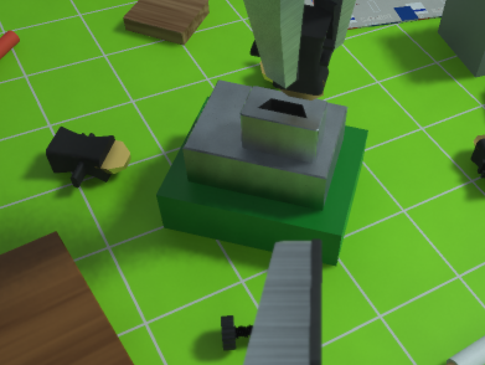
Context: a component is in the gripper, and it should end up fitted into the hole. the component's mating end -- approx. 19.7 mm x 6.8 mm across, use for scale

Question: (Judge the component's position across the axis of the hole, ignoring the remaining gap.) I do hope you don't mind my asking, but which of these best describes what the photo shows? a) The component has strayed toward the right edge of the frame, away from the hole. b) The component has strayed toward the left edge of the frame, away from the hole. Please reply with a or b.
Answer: a
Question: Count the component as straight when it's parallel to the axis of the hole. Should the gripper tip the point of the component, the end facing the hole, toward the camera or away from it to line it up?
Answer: Toward the camera
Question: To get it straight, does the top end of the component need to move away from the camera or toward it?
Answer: Away
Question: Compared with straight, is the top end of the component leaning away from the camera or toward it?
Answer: Toward
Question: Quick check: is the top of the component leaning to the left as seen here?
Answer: Yes.
